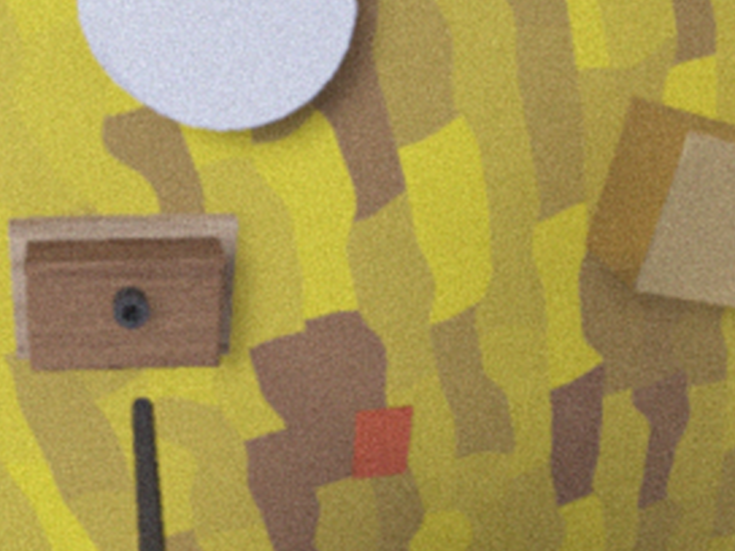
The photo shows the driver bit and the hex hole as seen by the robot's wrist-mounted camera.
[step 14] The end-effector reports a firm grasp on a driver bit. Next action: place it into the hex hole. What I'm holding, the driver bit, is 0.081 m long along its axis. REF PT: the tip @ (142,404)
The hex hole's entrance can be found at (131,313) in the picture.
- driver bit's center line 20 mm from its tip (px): (146,463)
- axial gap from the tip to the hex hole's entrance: 41.3 mm
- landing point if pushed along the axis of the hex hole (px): (131,309)
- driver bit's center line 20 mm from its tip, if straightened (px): (148,462)
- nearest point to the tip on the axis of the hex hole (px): (141,408)

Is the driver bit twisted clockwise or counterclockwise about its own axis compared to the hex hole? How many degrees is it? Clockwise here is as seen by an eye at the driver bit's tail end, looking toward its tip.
Hard to tell from this view: probably between 18.0° clockwise and 19.0° counterclockwise. A closer look or another angle would help.

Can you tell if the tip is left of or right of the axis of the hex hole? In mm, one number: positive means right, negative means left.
0.2
